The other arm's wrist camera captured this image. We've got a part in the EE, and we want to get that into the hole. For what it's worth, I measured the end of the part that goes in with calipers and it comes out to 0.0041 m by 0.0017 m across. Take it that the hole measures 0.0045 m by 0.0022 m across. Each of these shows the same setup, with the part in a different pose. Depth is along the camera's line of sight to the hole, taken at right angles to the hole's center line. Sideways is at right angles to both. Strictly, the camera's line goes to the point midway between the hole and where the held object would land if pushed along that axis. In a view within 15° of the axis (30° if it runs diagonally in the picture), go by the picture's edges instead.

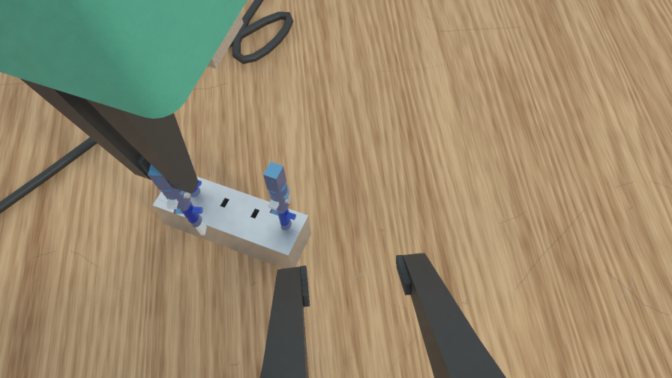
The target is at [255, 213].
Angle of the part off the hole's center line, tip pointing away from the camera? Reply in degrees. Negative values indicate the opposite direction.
2

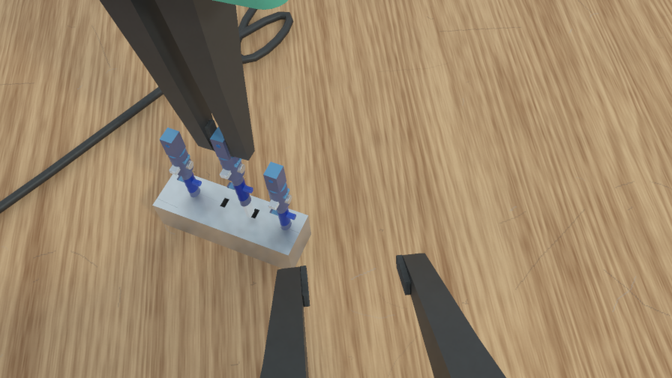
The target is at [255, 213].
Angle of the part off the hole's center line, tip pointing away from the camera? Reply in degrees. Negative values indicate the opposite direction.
-5

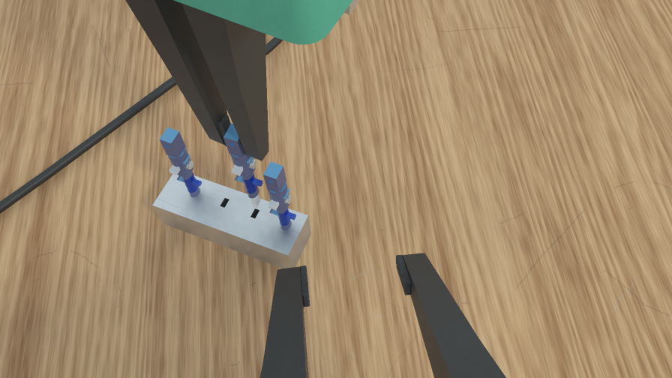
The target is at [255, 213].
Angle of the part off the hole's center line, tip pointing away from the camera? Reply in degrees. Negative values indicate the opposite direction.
2

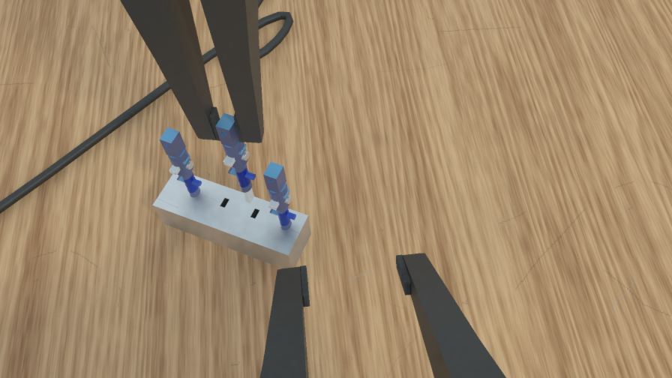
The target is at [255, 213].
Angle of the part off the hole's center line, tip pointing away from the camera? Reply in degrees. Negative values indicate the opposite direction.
0

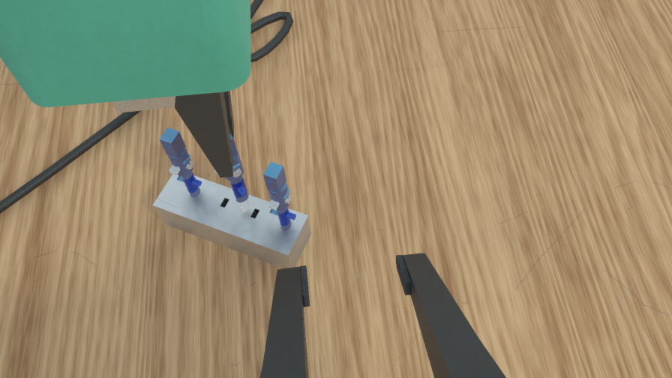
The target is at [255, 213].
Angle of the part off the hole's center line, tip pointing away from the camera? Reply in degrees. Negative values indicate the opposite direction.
0

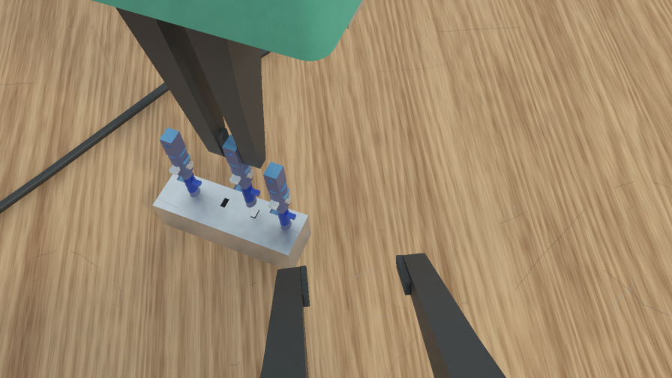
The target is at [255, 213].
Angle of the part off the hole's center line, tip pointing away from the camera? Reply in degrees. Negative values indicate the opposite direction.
0

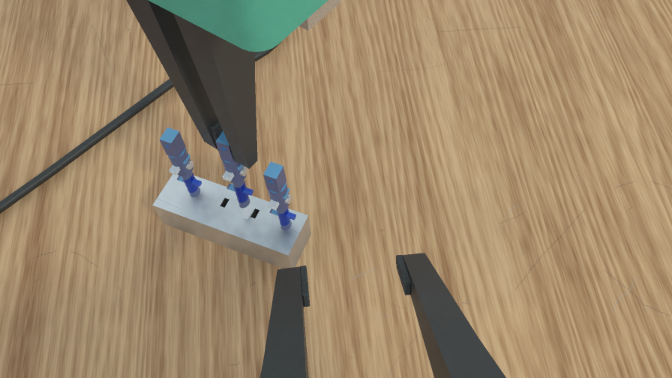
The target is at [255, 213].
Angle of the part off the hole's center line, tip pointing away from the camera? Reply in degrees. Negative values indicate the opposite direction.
-3

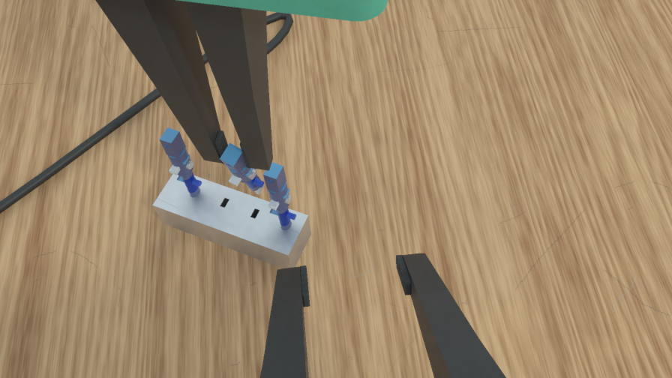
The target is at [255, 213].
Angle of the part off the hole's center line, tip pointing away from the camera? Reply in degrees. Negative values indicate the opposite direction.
18
